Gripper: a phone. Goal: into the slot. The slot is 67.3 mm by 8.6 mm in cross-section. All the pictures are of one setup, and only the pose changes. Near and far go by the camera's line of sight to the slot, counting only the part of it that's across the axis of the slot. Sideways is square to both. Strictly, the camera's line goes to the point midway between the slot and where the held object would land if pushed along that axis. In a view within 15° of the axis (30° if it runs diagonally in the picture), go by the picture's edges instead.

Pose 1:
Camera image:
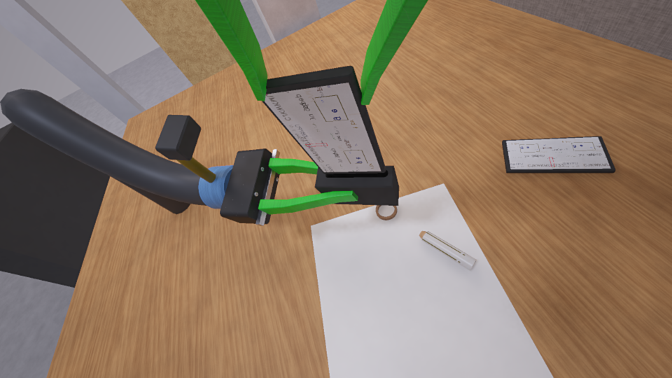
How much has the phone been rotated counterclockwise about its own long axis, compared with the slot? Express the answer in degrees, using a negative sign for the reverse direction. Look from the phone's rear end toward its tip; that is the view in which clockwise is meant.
0

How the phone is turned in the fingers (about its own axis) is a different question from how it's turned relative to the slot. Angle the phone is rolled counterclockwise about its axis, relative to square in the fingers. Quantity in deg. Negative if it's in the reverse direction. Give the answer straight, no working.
-8

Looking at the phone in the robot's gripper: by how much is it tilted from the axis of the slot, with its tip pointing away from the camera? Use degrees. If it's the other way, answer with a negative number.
0

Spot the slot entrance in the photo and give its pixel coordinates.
[355, 173]

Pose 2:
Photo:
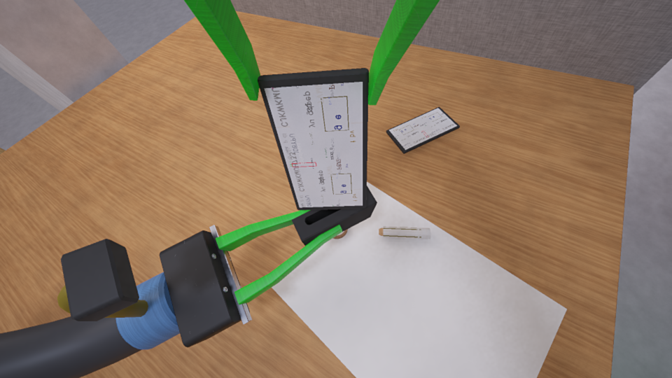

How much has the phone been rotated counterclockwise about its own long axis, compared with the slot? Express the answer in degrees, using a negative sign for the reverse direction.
-28

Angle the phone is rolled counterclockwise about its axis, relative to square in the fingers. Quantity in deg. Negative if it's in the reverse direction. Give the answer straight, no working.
-2

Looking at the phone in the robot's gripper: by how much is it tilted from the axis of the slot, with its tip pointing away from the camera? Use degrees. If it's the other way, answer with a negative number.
-22

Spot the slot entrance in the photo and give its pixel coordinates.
[336, 207]

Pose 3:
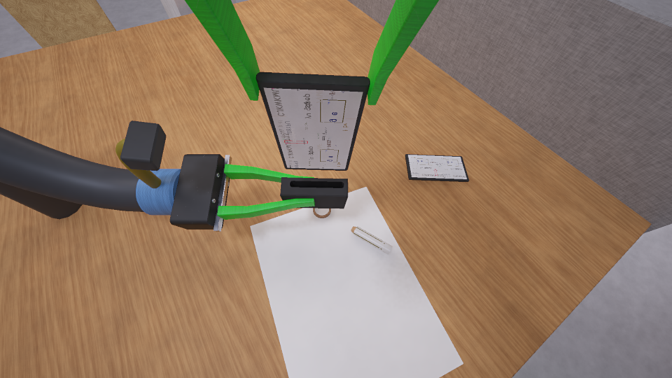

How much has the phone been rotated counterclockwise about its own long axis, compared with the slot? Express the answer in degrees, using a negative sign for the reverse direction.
0

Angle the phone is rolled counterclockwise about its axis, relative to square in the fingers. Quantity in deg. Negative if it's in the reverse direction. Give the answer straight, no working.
0

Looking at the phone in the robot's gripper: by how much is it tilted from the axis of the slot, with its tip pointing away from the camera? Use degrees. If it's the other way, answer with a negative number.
0

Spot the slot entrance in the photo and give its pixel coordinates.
[317, 184]

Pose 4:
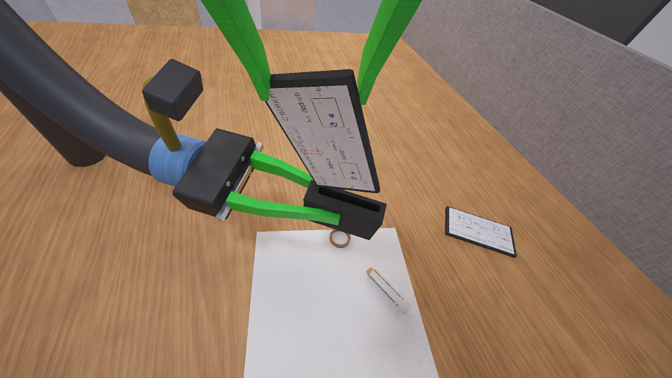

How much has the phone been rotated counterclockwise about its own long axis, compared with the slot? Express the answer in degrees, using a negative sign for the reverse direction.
1

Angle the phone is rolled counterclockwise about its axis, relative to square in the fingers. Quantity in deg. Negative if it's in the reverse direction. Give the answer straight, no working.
-17

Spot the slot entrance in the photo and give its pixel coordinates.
[349, 199]

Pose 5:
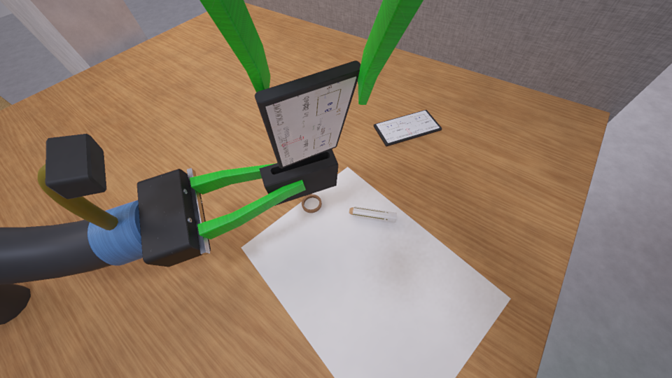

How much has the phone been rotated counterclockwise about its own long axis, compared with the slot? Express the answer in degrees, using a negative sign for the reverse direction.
5

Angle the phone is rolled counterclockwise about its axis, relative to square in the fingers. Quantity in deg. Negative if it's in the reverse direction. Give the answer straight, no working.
25

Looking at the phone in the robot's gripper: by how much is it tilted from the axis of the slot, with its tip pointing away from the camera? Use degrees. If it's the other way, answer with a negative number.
11

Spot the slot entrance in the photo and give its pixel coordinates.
[300, 162]

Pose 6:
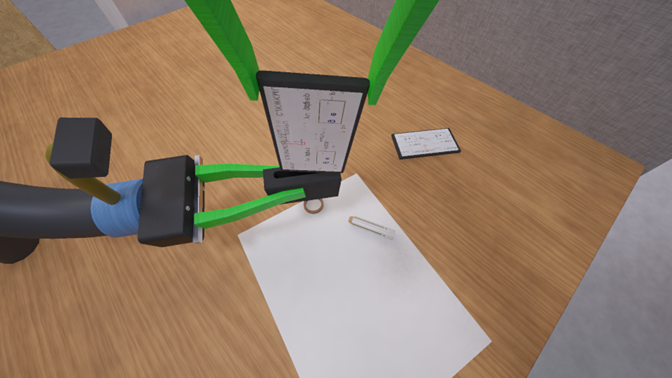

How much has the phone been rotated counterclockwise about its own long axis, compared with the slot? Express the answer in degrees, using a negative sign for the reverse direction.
-9

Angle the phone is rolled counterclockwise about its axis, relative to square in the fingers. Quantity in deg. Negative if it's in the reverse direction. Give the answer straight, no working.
0

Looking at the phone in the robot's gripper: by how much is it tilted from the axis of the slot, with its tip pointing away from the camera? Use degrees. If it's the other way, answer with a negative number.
0

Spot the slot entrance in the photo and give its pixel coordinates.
[304, 171]

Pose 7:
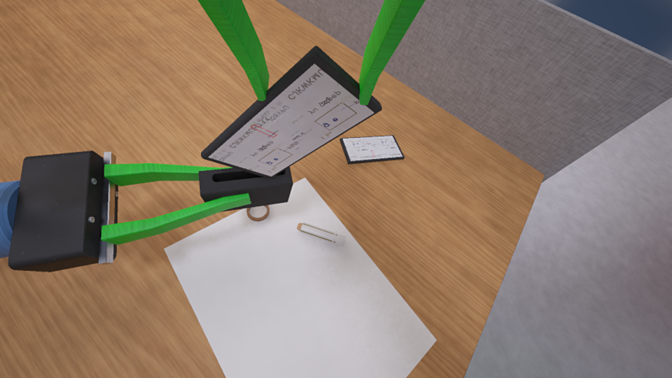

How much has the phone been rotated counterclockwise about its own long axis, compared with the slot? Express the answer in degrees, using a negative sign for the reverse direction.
-7

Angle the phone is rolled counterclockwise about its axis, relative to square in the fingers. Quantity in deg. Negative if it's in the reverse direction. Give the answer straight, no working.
11

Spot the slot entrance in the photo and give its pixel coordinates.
[250, 174]

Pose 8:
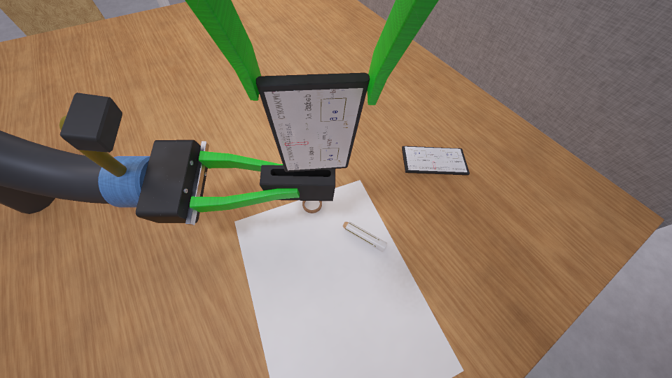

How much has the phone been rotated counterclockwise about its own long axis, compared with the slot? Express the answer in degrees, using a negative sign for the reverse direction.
6

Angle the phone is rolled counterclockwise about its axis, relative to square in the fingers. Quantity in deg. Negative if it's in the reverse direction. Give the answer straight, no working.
6

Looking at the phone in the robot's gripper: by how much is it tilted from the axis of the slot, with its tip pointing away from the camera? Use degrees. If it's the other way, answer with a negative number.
0

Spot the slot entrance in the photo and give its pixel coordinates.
[300, 172]
